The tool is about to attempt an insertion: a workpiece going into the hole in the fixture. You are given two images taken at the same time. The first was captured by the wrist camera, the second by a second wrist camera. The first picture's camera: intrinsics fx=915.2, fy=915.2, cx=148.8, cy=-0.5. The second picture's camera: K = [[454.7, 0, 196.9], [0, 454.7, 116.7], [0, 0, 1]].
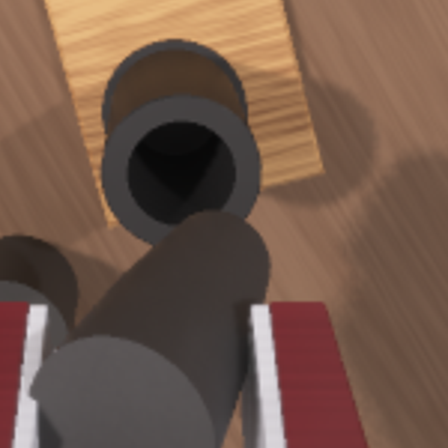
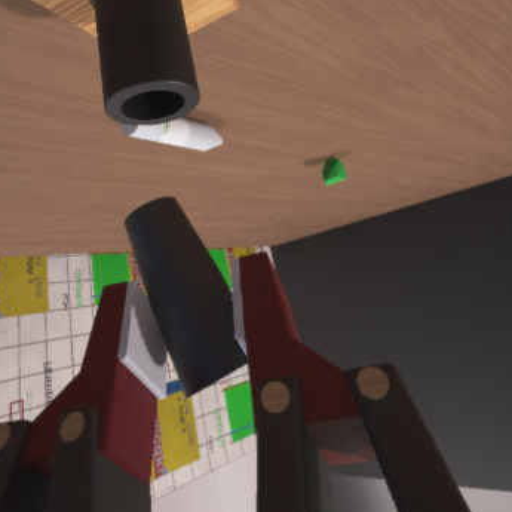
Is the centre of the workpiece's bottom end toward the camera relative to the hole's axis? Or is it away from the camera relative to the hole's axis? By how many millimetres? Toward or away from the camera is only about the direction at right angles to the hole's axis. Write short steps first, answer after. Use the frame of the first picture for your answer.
The first picture: tip at (218, 261), hole at (181, 174)
The second picture: tip at (150, 212), hole at (153, 106)
Let g be the gap along the axis, d the offset away from the first picture's camera, and s the offset to the right in the first picture
s ≈ 3.7 mm
In the first picture it looks 12.4 mm out along the axis: 0.32 g + 0.95 d - 0.03 s = 12.4
In the second picture it looks 27.3 mm out along the axis: 0.9 g - 0.39 d + 0.2 s = 27.3
Solving: g = 30.7 mm, d = 2.8 mm
=> away, 2.8 mm
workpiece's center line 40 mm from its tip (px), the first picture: (123, 423)
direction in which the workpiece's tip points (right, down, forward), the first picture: [0.31, -0.13, 0.94]
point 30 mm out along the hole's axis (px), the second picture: (167, 206)
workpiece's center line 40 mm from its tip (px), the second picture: (222, 368)
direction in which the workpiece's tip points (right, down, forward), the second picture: [-0.45, -0.77, 0.45]
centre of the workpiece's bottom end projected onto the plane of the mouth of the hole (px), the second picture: (136, 106)
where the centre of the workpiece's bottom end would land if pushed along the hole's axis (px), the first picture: (205, 187)
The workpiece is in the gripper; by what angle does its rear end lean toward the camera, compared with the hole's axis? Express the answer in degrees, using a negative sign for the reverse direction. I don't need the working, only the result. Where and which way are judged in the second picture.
7
